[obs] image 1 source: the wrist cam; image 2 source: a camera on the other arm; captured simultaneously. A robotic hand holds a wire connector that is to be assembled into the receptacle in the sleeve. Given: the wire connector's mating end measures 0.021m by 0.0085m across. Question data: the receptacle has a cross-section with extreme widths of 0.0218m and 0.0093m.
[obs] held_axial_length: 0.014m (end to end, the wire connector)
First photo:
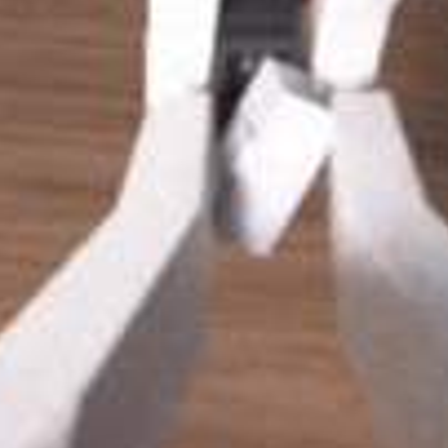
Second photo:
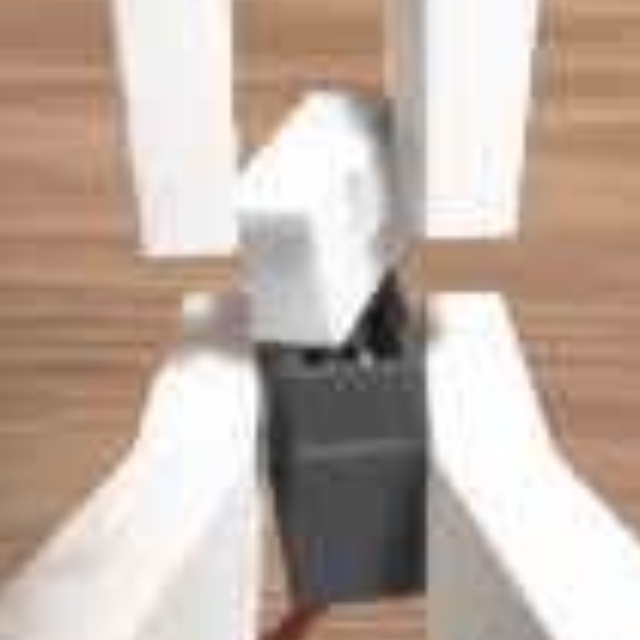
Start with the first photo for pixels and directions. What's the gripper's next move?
Tilt the wire connector's back end 10° left and 4° to the far side, pivoting on its leading end. Roll it 29° counterclockwise, as seen from its back end. Then guide it straight in.

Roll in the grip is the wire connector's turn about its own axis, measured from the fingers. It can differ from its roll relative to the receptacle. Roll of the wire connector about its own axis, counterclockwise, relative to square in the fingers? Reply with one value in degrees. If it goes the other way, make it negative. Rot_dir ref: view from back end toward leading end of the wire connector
-29

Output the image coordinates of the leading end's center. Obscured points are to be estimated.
(258, 127)

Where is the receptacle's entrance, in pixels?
(258, 116)

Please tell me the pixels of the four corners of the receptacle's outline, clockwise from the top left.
(225, 51), (288, 51), (289, 178), (228, 179)

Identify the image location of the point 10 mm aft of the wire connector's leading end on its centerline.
(270, 161)

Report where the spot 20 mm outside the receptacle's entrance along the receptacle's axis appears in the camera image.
(257, 197)

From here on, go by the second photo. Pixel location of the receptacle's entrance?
(339, 308)

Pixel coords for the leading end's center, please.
(338, 281)

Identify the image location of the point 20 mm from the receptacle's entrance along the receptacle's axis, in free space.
(336, 108)

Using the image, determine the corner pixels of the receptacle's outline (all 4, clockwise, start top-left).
(279, 263), (369, 256), (407, 359), (303, 367)

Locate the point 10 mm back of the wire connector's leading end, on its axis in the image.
(319, 189)

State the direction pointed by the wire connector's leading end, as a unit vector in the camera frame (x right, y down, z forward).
[0.17, 0.92, 0.35]

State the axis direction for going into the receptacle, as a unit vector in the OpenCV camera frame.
[0.01, 0.96, 0.27]

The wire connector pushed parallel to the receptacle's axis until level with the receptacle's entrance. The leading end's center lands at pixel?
(338, 307)

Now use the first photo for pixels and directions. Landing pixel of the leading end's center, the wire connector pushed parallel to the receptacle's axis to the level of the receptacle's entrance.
(258, 117)

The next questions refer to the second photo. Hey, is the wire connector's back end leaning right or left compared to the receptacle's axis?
Left
